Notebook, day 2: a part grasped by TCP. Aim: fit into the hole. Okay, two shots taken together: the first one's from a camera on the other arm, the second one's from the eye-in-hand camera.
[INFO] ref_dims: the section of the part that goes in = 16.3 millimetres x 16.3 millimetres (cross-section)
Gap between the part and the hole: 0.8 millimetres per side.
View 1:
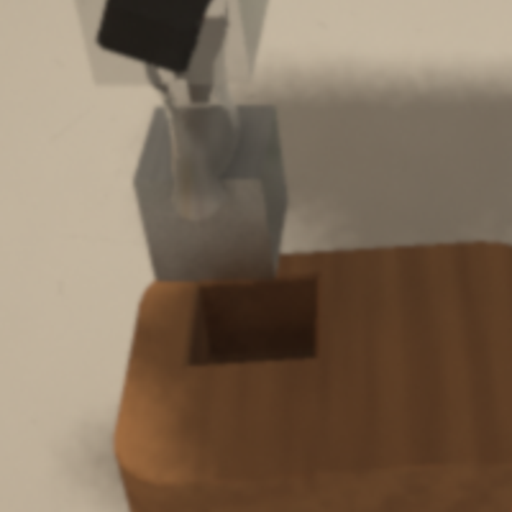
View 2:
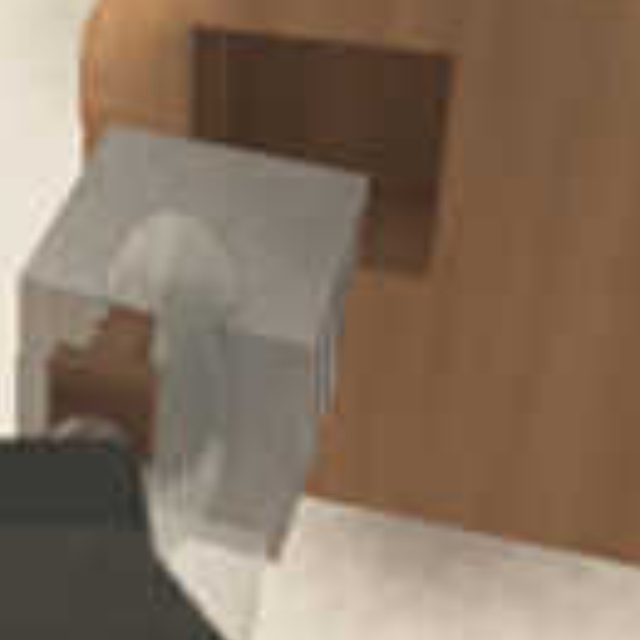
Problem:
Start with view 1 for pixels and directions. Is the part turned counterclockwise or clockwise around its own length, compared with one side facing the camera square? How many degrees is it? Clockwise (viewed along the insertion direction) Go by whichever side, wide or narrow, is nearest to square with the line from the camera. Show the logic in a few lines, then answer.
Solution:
Across its tip, its midline runs from (168, 244) to (279, 242)
Square to the camera, that would run from (168, 253) to (279, 233)
So it's rolled about 14° clockwise
Answer: clockwise, 14°
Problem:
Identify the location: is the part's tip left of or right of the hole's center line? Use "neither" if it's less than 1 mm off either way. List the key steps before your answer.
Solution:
Tip at (224, 243), hole at (254, 317)
Gap along the axis ≈ 13.8 mm
Pushed straight in, it lands at (236, 318)
Its miss has a component of 17.6 px left
Scale that way ≈ 7.01 px/mm
Offset = 17.6 / 7.01 = 2.5 mm
Answer: left
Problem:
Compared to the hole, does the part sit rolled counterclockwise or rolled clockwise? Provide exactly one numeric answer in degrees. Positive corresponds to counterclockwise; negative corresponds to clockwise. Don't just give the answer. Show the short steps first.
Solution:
Across its tip, its midline runs from (168, 244) to (279, 242)
Matched to the hole, that would run from (168, 246) to (280, 239)
So it's rolled about 4° clockwise
Answer: -4
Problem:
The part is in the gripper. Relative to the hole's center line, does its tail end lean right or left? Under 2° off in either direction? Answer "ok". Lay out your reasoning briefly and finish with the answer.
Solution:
Tip at (224, 243)
20 mm back along its center line: (203, 126)
If it were straight, that would be at (204, 121)
The difference has a component of 1.5 px left
At about 7.81 px/mm, that's 1.5 / 7.81 = 0.2 mm
Its tail end leans asin(0.2 / 20) = 1° that way, so its tip points right
Answer: ok
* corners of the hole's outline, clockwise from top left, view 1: (197, 282), (317, 275), (315, 355), (186, 364)
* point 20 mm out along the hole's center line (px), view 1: (237, 206)
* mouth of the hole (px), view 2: (310, 157)
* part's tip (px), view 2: (227, 250)
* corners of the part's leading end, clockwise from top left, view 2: (119, 126), (364, 175), (332, 369), (108, 315)
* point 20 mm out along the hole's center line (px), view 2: (244, 309)
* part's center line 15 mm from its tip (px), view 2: (163, 395)
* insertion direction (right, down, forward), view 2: [0.38, -0.48, 0.79]
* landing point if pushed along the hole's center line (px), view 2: (274, 152)
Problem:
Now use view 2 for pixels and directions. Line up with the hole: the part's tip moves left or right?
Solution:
right
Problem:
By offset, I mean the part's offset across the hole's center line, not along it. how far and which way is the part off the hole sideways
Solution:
2.4 mm left
